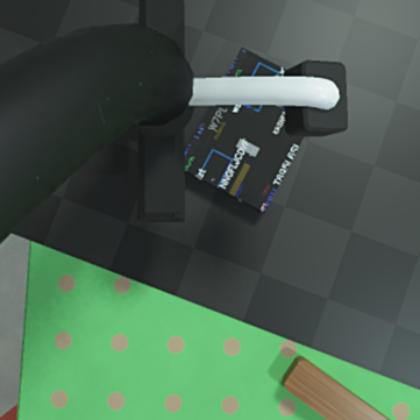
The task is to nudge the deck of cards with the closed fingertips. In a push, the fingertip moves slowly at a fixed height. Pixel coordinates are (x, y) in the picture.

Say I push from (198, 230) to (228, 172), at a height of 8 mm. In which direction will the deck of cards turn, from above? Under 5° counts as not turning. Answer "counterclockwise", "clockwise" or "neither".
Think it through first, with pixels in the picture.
In the picture, it goes mostly up.
The center of mass is at (252, 130).
The push's line passes through the center of mass.
Pushing up, through the center of mass, slides it with almost no turn.
Answer: neither
